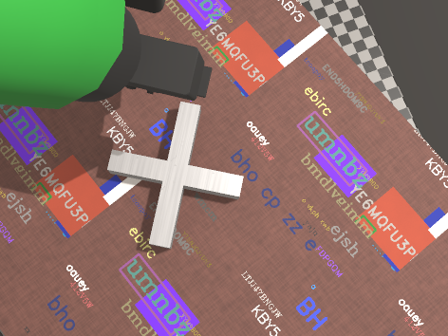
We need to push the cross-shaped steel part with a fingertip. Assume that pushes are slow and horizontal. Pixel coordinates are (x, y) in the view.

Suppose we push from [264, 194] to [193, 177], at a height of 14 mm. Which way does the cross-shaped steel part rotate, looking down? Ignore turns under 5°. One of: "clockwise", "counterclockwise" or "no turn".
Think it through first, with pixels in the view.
In the view, it goes mostly left.
The center of mass is at [175, 174].
The push's line passes through the center of mass.
Pushing left, through the center of mass, slides it with almost no turn.
Answer: no turn
